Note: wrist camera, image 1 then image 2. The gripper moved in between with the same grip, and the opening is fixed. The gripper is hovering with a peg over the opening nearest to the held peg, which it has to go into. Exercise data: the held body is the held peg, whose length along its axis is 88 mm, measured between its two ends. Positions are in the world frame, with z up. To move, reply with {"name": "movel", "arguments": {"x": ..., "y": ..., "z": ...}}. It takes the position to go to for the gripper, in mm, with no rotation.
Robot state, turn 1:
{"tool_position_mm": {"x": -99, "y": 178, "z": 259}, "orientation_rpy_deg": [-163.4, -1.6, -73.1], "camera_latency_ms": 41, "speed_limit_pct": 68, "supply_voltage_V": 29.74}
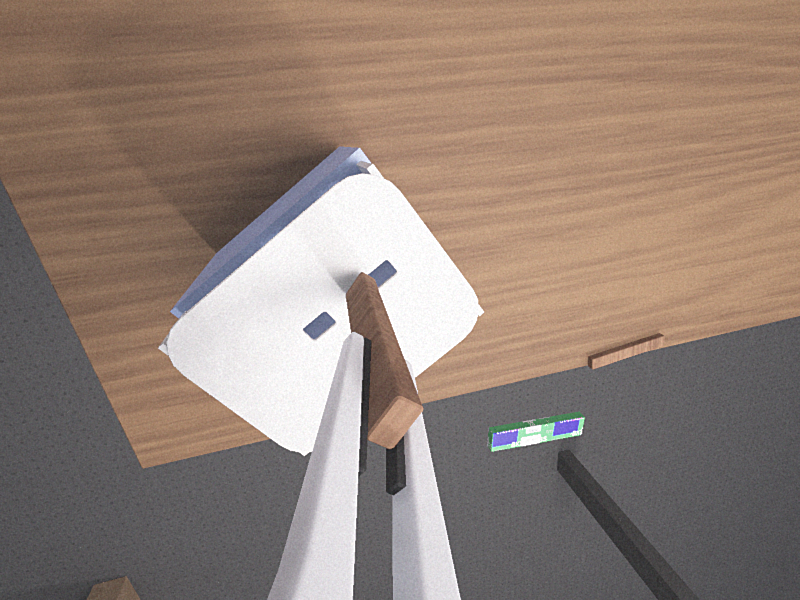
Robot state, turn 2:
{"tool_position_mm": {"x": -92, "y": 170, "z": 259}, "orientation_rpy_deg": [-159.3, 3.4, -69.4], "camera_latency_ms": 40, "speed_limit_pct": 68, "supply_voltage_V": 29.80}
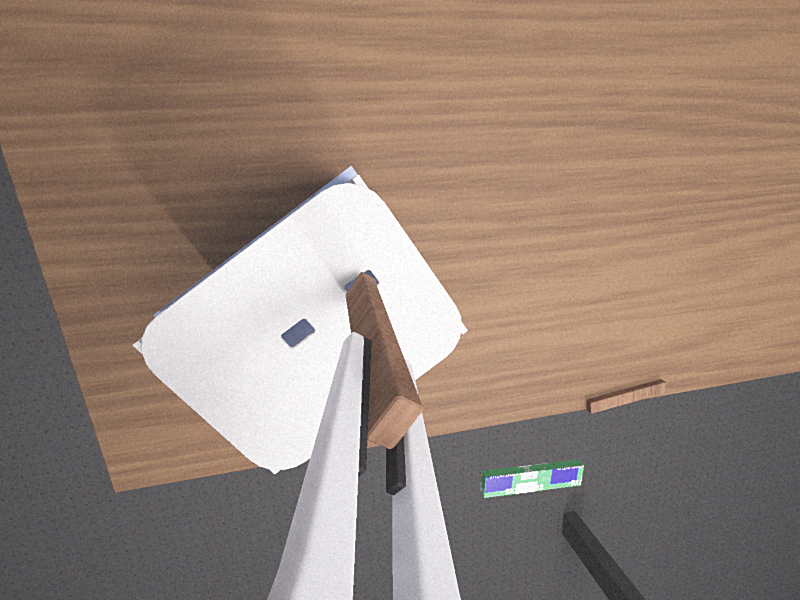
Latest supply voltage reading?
29.80 V

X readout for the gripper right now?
-92 mm

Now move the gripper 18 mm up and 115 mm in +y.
{"name": "movel", "arguments": {"x": -92, "y": 285, "z": 277}}

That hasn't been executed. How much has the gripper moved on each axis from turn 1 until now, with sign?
{"x": 7, "y": -8, "z": 0}
